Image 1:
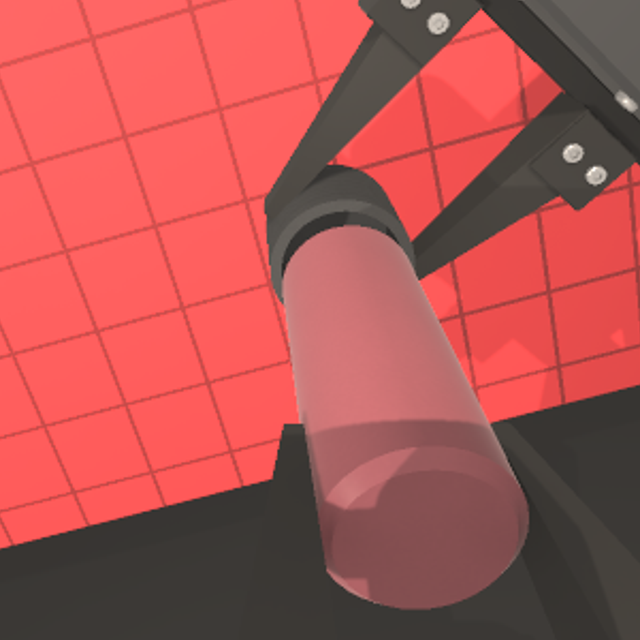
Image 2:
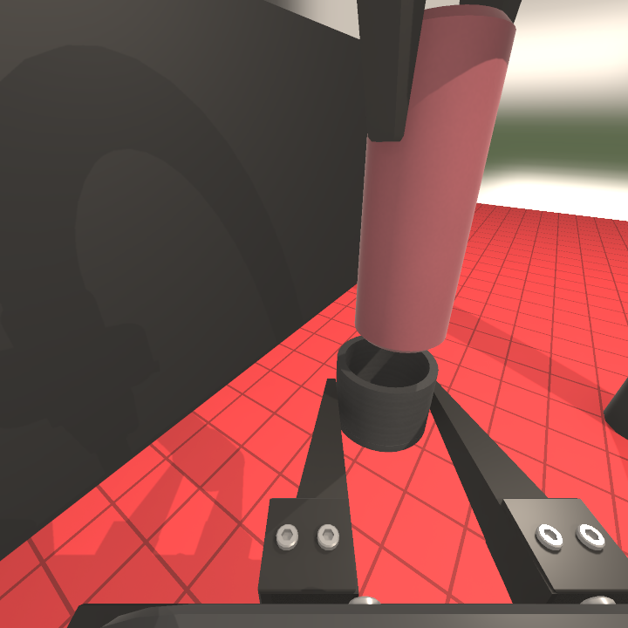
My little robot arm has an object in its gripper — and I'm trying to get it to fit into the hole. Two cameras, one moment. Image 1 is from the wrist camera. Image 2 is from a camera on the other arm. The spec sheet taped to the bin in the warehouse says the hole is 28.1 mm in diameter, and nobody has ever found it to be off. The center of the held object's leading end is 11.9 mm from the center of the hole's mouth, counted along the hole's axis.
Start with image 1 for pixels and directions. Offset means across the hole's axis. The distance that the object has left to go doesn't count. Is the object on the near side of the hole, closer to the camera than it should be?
Yes
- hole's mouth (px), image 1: (342, 267)
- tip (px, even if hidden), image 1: (346, 281)
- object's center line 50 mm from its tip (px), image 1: (390, 428)
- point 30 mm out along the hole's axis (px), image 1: (362, 335)
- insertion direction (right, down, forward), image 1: [0.00, -0.42, 0.91]
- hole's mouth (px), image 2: (386, 359)
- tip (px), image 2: (398, 331)
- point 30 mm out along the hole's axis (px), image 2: (397, 276)
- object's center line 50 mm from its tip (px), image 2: (423, 154)
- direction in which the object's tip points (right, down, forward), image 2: [0.00, 0.89, 0.46]
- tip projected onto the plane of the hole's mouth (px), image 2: (393, 361)
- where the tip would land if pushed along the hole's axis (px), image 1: (339, 258)
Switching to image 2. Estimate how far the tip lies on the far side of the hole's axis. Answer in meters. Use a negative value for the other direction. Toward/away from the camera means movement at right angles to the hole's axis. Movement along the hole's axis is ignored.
-0.0006
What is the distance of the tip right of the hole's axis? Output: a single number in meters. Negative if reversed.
0.0026
